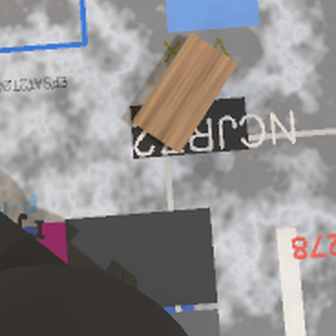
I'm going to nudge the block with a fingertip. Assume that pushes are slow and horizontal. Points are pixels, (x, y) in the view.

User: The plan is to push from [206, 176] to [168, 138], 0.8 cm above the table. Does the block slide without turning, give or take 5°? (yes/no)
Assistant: no
